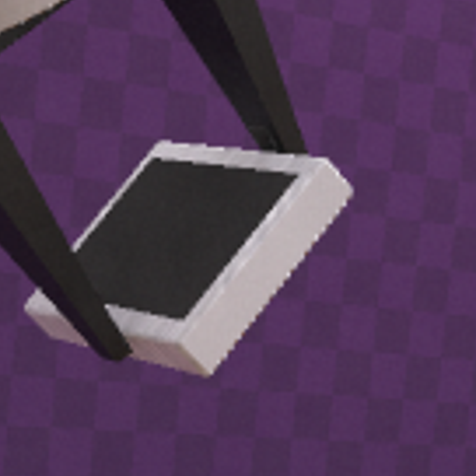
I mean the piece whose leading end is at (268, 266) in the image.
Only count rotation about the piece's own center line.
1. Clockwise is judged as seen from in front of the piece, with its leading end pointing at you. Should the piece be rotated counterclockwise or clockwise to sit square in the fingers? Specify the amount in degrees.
12° clockwise
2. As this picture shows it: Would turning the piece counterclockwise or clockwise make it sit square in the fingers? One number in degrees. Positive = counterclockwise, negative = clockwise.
-12
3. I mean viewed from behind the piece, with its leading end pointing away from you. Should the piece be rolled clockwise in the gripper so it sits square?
No
